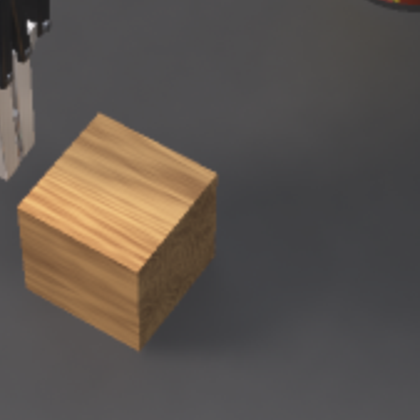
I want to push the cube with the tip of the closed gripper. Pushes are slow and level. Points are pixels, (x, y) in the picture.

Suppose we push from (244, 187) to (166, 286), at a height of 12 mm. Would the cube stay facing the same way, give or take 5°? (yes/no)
no

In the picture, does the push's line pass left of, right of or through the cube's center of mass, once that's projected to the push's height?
Right of it

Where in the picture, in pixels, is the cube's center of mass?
(119, 232)

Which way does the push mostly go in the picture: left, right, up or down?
down
